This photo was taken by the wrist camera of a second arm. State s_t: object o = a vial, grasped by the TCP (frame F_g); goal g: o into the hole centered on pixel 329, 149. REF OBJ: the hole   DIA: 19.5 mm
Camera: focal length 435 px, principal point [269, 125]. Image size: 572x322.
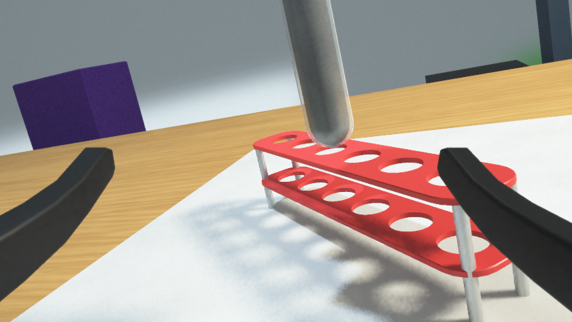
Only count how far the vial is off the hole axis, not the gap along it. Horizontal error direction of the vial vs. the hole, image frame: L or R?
R
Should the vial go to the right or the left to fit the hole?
It should go to the left.
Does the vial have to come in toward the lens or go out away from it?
out
